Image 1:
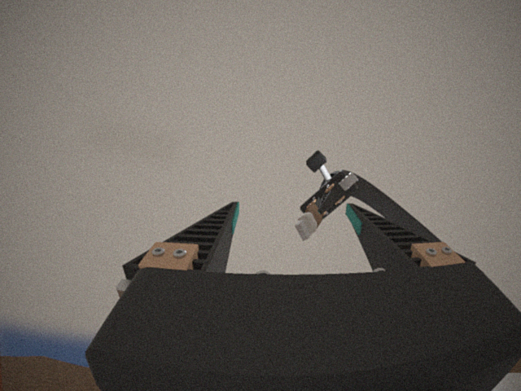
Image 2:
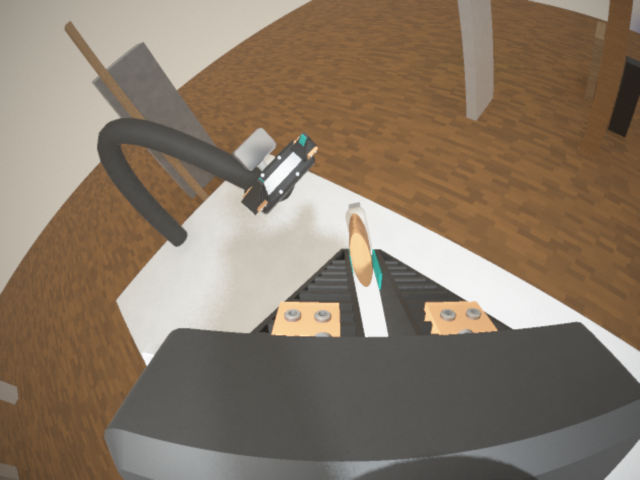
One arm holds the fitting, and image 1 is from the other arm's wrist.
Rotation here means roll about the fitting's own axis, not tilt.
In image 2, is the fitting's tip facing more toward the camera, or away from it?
away
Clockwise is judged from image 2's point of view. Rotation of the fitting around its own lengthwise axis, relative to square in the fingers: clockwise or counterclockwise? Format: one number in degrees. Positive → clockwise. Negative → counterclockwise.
-14
